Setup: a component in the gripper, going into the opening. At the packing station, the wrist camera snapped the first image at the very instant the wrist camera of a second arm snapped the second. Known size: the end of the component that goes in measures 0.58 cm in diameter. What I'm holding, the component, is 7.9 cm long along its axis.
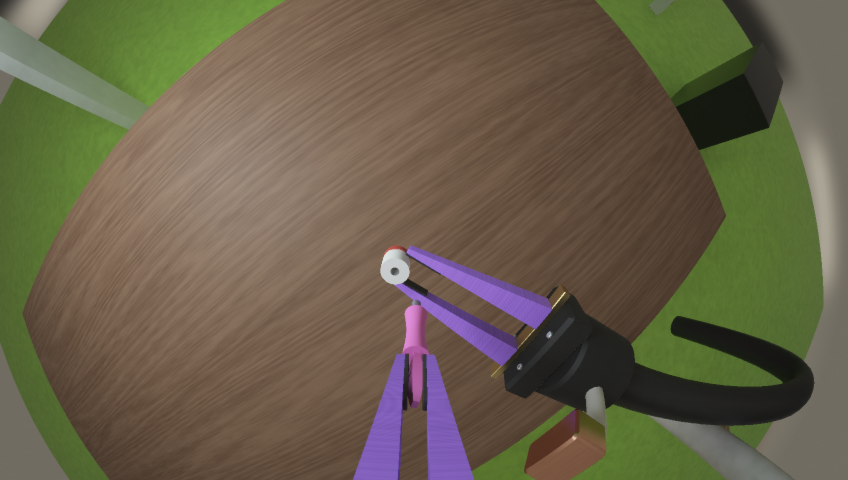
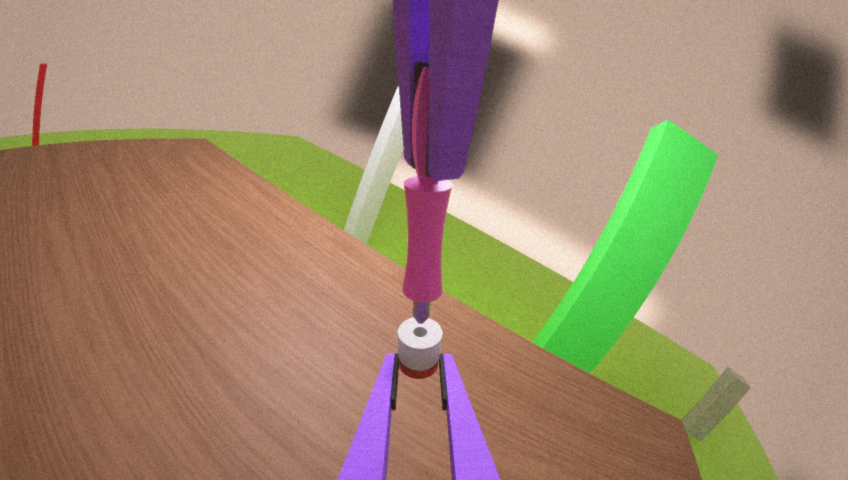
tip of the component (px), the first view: (416, 301)
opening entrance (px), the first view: (394, 271)
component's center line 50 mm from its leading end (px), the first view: (415, 357)
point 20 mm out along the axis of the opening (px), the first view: (392, 286)
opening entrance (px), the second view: (420, 331)
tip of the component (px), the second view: (420, 321)
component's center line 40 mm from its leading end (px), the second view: (426, 215)
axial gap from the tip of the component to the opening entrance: 22.6 mm
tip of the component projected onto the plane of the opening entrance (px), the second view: (418, 361)
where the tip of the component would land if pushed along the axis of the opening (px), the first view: (416, 283)

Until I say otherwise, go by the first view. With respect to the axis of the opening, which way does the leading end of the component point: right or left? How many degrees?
0 degrees

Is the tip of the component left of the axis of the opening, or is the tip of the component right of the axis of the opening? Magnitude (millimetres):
right, 14.9 mm

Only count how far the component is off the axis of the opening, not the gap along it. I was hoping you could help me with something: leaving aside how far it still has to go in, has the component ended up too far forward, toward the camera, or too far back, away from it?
back

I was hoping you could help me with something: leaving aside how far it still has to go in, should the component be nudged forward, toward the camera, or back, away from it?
forward
